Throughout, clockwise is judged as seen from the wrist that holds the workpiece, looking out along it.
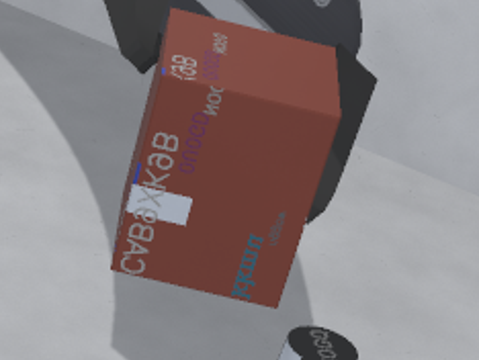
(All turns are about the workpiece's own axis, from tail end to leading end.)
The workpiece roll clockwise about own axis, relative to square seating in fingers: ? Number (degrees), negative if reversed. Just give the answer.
30.8
